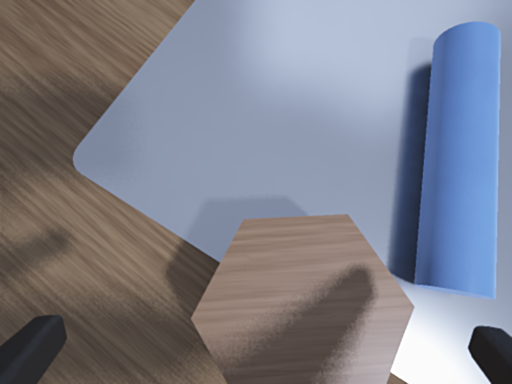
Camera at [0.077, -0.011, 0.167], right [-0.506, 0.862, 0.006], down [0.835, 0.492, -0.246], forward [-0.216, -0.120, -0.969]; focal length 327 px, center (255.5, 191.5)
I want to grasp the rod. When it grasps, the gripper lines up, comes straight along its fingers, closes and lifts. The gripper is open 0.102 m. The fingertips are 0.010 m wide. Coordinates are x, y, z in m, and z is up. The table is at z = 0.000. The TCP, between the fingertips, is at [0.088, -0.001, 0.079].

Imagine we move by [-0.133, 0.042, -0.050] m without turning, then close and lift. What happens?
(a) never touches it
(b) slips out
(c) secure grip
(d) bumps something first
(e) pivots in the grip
b

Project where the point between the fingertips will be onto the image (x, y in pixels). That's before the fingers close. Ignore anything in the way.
[480, 103]
